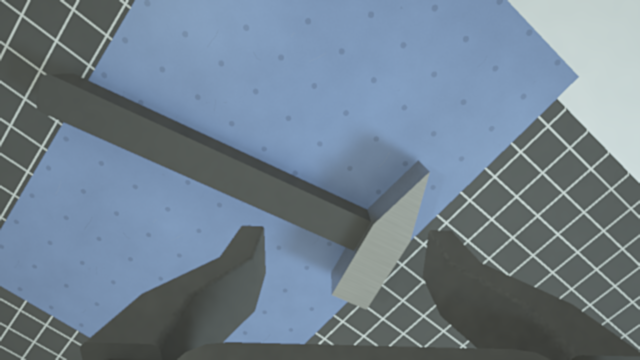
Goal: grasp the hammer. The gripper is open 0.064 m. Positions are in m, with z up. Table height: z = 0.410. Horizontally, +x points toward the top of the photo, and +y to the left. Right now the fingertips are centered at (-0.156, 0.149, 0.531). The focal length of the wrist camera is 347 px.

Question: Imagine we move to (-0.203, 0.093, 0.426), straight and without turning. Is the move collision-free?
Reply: No.
